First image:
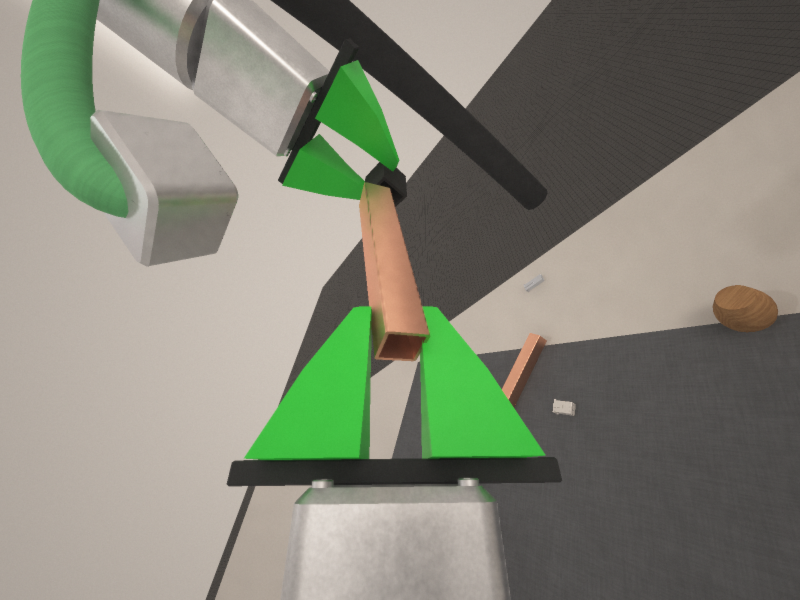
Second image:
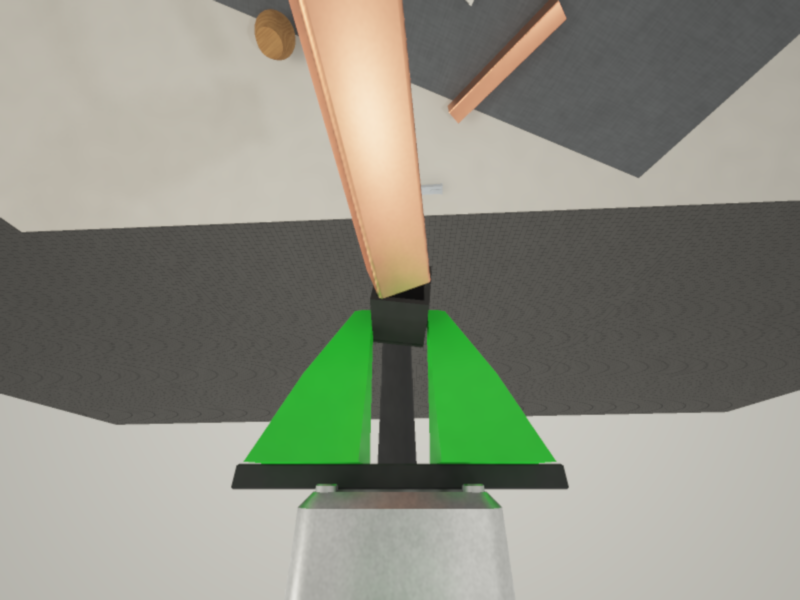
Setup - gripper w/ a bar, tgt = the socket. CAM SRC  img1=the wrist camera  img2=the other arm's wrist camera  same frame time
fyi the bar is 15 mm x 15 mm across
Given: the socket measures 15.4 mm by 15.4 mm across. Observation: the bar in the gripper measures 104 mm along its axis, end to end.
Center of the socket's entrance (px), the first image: [385, 197]
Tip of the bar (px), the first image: [374, 197]
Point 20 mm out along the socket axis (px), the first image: [384, 217]
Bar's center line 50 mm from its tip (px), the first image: [384, 249]
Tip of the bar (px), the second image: [397, 274]
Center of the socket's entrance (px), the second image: [402, 281]
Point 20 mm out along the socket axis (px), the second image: [404, 230]
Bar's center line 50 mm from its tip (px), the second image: [352, 49]
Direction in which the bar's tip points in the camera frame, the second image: [0.15, 0.70, 0.70]
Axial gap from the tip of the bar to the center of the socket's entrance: 1.1 cm
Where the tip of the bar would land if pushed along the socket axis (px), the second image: [396, 300]
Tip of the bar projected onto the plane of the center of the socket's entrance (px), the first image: [375, 186]
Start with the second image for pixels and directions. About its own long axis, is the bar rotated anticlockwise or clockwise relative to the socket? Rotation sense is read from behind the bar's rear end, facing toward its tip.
Anticlockwise
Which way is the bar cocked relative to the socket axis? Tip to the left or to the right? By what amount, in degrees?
Right, 10°
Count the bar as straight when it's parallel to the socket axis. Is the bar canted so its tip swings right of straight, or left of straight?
Right
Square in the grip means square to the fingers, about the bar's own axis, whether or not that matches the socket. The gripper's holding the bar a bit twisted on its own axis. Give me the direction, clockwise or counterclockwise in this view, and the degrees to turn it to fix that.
Counterclockwise, 17°
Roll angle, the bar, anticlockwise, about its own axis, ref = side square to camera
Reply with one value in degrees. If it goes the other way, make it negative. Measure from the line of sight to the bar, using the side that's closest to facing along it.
12
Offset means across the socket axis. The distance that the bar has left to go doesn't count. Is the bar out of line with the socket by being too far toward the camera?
Yes
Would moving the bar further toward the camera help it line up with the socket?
No
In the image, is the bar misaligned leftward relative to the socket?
Yes
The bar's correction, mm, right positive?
2 mm
